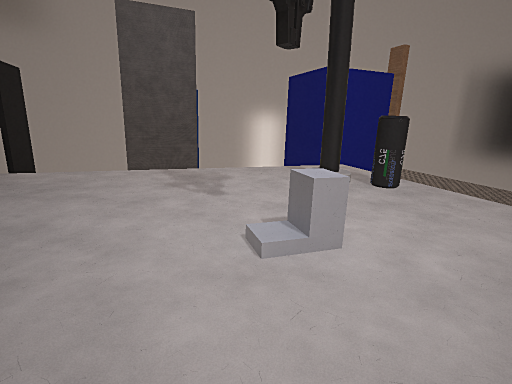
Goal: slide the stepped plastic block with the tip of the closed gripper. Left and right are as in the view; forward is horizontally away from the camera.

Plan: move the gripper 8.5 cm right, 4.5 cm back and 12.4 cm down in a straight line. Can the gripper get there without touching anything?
Yes.
